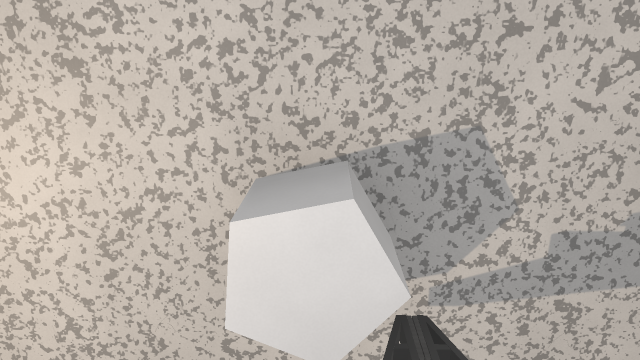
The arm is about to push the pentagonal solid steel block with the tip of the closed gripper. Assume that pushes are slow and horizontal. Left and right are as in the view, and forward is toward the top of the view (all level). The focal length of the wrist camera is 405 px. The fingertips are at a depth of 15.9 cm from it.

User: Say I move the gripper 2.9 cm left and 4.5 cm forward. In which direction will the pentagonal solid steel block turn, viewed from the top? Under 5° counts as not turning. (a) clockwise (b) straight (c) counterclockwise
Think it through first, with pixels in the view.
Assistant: The push goes from [410, 324] to [339, 217].
In the view, it goes mostly up.
The center of mass is at [312, 253]. Projected to the push's height, it's at [313, 243].
The push's line passes right of the center of mass.
Pushing up, right of the center of mass, turns it counterclockwise.
Answer: c
